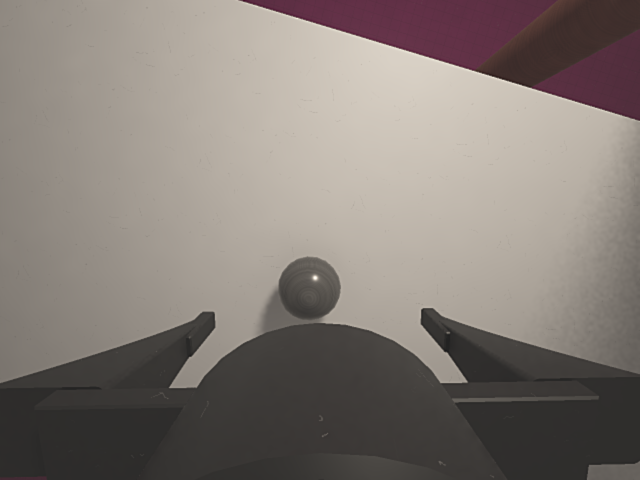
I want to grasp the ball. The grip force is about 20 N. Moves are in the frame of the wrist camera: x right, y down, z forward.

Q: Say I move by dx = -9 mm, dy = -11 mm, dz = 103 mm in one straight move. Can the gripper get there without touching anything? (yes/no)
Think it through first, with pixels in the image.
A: Path of the gripper's tip: [318, 318] to [309, 269]
Height above the table: 173 mm to 70 mm
Nothing is in the way.
Answer: yes

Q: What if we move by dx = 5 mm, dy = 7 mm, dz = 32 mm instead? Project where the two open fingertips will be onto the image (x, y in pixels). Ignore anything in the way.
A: [245, 315] and [408, 312]

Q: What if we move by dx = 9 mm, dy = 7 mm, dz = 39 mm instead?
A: [255, 312] and [411, 310]

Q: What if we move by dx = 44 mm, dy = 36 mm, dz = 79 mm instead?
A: [312, 335] and [438, 333]

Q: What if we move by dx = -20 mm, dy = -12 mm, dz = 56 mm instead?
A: [219, 276] and [360, 274]
